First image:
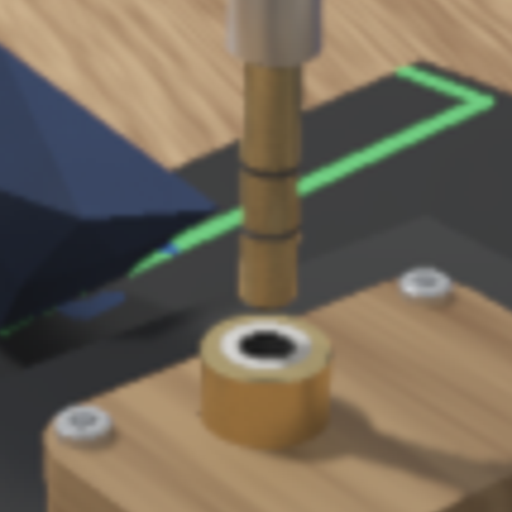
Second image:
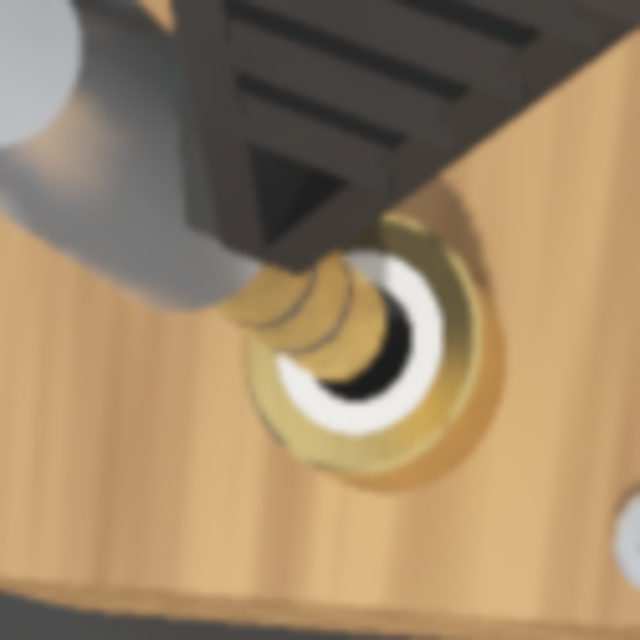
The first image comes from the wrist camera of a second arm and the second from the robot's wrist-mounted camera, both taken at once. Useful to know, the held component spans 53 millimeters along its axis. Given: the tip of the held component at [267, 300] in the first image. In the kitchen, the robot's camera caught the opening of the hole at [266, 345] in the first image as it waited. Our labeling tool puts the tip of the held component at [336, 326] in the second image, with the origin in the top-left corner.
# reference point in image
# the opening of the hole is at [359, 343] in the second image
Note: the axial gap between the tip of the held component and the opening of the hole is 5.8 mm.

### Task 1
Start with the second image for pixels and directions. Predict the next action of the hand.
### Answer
It's lined up and straight, so push it straight in.
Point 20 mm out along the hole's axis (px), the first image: [270, 186]
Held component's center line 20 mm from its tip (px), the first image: [272, 136]
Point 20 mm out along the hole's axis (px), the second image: [273, 273]
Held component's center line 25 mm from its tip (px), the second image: [213, 226]
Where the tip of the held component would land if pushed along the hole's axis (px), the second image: [358, 344]
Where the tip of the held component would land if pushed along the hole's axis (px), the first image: [266, 345]
